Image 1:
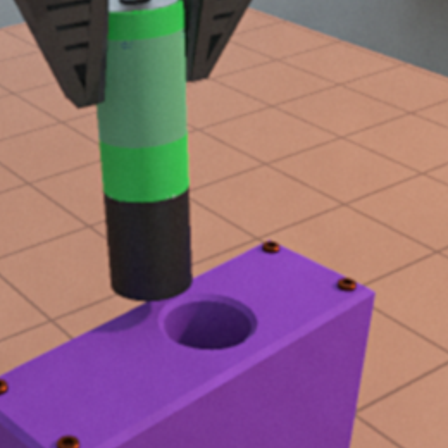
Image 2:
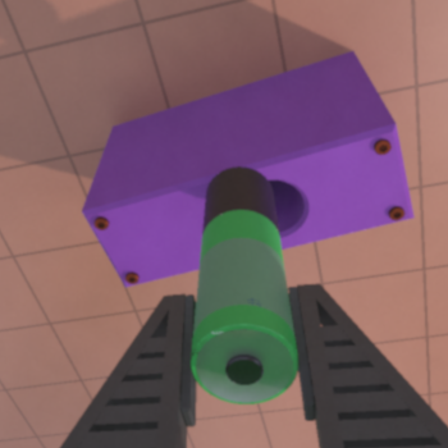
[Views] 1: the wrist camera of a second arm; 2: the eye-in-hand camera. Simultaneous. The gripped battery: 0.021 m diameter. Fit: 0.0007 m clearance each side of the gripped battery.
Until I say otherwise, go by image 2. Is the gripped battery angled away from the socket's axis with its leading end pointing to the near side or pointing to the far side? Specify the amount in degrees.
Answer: far side, 7°
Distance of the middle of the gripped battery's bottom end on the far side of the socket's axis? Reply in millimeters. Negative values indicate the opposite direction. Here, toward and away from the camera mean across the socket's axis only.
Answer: -11.8
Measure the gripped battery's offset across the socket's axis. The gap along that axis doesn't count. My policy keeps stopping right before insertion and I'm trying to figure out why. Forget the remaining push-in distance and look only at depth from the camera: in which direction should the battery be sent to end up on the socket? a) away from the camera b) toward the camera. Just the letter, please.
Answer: a
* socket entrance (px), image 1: [207, 320]
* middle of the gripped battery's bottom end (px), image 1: [151, 283]
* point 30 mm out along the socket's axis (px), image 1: [212, 216]
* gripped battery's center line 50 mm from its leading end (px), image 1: [140, 90]
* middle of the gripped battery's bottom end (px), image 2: [239, 196]
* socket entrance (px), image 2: [270, 210]
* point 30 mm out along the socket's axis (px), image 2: [278, 272]
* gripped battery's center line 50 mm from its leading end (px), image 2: [242, 300]
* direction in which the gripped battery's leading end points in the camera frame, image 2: [0.07, -0.43, 0.90]
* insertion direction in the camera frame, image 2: [0.05, -0.53, 0.85]
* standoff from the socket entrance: 7.6 mm
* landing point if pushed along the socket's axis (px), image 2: [238, 182]
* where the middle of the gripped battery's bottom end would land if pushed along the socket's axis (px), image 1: [151, 308]
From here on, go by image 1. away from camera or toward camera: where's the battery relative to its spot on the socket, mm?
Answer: away from camera, 4.8 mm
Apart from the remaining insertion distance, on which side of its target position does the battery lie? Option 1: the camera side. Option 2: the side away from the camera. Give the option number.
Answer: 2
